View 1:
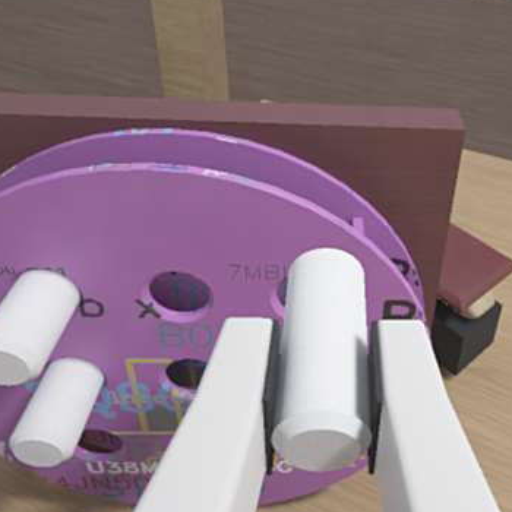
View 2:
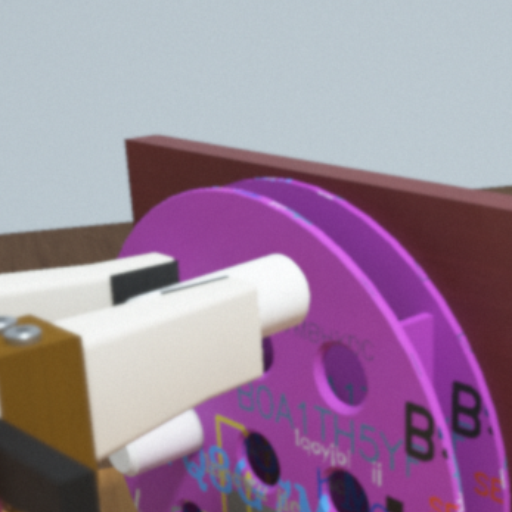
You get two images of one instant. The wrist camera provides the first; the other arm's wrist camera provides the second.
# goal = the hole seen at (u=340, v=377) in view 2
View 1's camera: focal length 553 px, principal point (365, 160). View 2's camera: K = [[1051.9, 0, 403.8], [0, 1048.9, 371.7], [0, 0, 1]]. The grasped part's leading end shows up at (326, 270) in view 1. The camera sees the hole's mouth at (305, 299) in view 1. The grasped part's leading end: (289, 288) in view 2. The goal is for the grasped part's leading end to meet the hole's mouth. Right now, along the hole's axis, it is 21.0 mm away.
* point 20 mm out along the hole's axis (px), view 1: (301, 354)
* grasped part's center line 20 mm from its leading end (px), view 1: (324, 340)
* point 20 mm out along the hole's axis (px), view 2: (283, 400)
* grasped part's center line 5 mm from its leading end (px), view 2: (273, 294)
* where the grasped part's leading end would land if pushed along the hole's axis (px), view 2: (352, 270)
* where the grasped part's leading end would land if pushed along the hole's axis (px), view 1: (327, 216)
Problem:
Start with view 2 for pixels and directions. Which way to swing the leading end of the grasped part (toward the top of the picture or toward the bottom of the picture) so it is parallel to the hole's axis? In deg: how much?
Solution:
2° down
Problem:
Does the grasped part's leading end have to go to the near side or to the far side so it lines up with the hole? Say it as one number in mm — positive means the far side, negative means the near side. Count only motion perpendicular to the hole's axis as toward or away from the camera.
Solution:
18.7
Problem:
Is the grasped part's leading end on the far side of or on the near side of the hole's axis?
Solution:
near side
